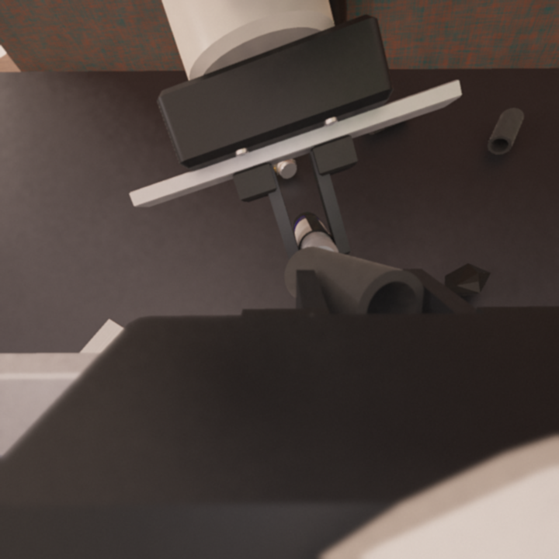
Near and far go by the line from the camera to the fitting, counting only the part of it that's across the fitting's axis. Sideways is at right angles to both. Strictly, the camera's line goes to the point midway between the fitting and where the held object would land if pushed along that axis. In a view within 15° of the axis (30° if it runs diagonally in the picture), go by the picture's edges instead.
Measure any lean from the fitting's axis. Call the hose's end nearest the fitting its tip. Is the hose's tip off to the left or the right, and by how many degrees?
The left, 21°
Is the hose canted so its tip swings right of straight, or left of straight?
Left
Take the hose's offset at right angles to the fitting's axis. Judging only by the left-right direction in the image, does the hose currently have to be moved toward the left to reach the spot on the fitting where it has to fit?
No
